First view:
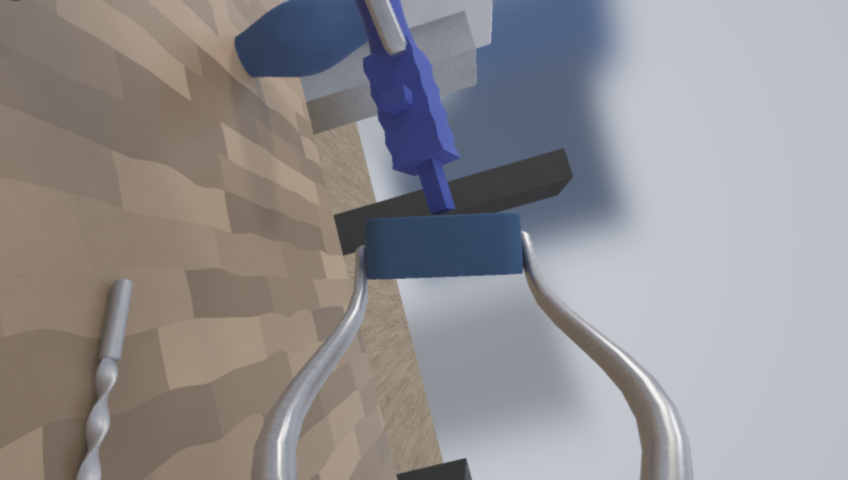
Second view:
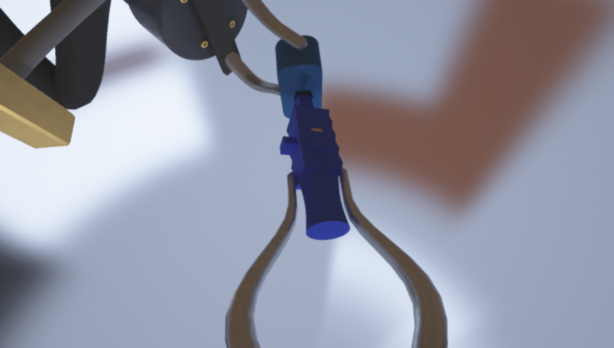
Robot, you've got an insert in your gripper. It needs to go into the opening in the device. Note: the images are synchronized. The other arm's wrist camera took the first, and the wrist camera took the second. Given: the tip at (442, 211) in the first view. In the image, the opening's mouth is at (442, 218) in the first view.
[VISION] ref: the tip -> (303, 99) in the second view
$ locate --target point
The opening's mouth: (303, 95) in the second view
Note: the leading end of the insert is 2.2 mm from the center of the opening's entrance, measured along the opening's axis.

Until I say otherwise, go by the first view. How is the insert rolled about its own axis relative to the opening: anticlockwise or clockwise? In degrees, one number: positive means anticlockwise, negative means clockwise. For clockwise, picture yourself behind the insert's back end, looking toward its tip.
-19

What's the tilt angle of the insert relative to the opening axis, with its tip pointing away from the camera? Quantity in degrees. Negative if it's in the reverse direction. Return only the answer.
-3

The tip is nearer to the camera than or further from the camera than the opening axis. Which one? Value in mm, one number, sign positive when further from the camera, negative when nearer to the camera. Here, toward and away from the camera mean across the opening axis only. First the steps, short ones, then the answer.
The first view: tip at (442, 211), opening at (442, 218)
The second view: tip at (303, 99), opening at (303, 95)
Let g be the gap along the axis, d the offset away from the first view's camera, and s the offset to the right in the first view
s ≈ 0.2 mm
In the first view it looks 2.3 mm out along the axis: 1.0 g - 0.08 d = 2.3
In the second view it looks -0.2 mm across the axis (right is positive): 1.0 d - 0.02 s = -0.2
Solving: g = 2.3 mm, d = -0.2 mm
=> -0.2

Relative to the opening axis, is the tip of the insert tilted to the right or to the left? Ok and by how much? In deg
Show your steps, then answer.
Tip at (442, 211)
50 mm back along its center line: (398, 67)
If it were straight, that would be at (436, 56)
The difference has a component of 38.2 px to the left
At about 3.07 px/mm, that's 38.2 / 3.07 = 12.4 mm
Its back end leans asin(12.4 / 50) = 14° that way, so its tip points to the right
=> right, 14 deg
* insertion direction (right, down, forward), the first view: [0.04, 1.00, -0.04]
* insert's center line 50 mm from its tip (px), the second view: (317, 173)
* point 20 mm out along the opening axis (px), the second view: (306, 127)
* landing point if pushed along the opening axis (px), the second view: (303, 95)
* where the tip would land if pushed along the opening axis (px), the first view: (442, 218)

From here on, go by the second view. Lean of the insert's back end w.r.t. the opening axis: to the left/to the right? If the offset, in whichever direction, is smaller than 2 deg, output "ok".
right

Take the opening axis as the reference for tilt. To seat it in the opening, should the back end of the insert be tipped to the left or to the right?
left
